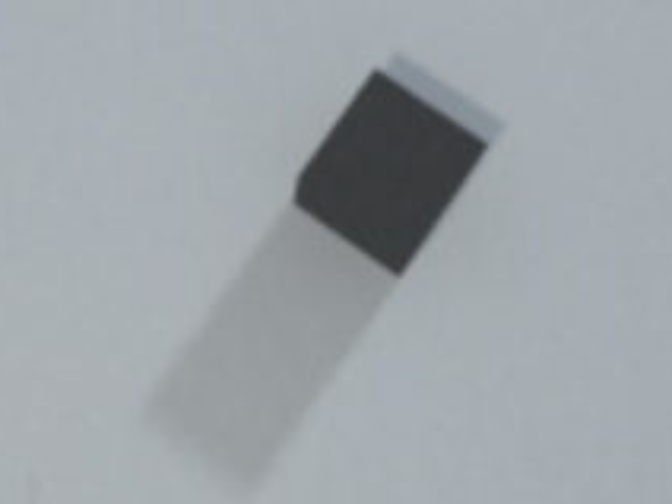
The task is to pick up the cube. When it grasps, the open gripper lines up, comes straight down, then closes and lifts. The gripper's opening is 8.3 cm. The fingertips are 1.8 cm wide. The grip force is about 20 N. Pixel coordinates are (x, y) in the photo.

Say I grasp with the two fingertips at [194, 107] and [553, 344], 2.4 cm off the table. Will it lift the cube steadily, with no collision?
Yes.
